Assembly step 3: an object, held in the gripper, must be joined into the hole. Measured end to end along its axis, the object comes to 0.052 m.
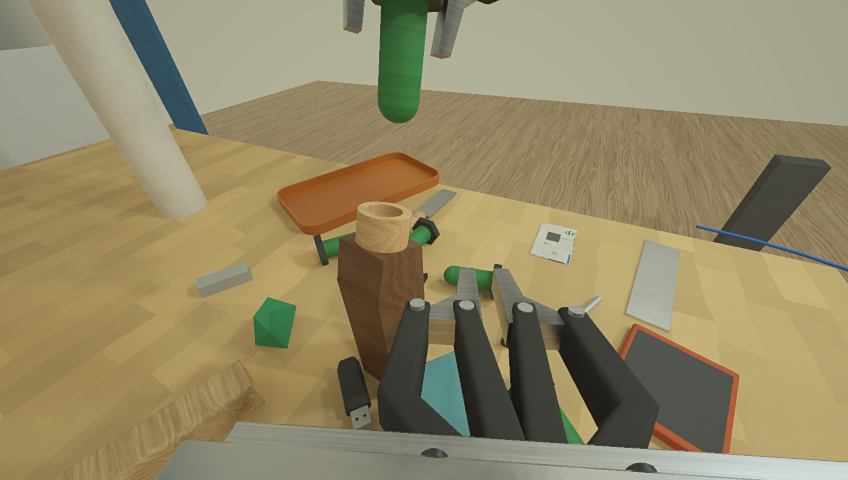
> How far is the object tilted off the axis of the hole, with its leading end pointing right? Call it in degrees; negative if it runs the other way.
+3

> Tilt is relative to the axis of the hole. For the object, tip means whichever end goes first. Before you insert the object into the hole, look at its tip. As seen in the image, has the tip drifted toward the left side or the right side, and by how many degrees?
The right side, 3 degrees

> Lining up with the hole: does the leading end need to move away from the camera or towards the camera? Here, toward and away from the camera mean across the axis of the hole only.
away
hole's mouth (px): [385, 210]
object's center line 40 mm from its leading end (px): [403, 18]
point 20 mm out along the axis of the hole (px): [389, 172]
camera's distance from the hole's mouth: 16.3 cm
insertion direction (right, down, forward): [-0.16, 0.90, 0.40]
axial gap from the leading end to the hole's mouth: 43.9 mm
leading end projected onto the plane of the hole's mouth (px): [386, 212]
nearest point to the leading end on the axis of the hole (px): [395, 122]
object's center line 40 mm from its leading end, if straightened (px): [408, 19]
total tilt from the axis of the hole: 3 deg
